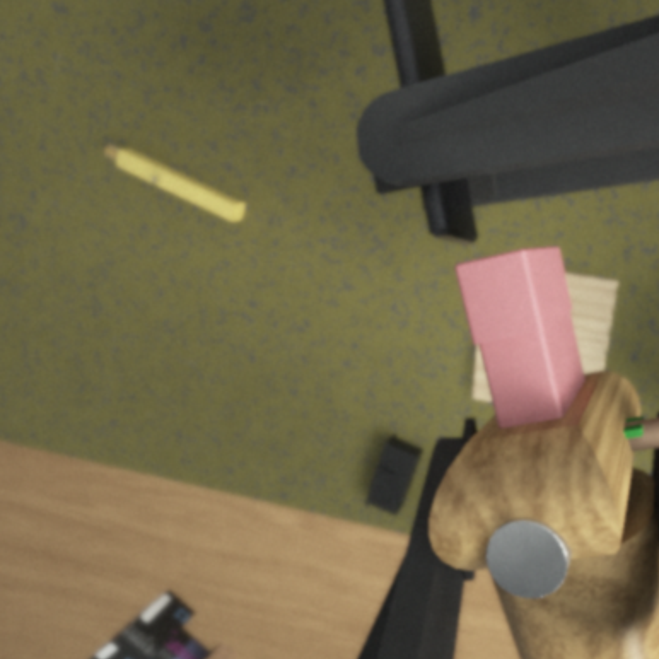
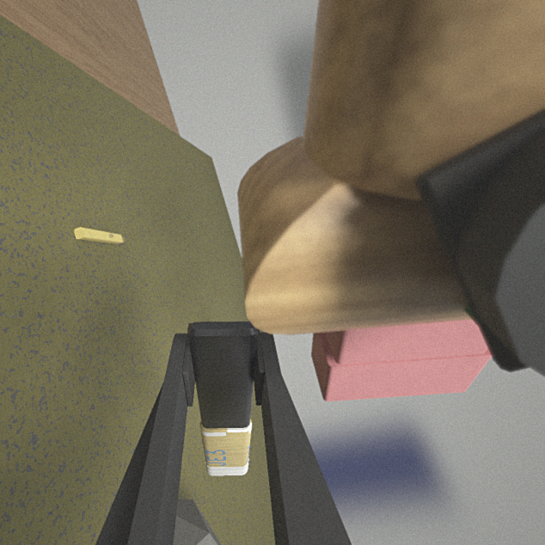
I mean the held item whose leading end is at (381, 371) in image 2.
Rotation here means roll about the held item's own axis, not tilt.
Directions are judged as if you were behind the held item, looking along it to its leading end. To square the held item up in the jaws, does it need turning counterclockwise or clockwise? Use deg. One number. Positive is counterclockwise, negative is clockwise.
-10
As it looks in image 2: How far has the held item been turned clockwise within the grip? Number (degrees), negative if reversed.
-10
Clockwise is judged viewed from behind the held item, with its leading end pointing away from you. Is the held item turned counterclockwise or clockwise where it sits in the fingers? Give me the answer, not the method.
counterclockwise
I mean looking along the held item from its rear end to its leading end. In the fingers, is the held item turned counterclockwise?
yes
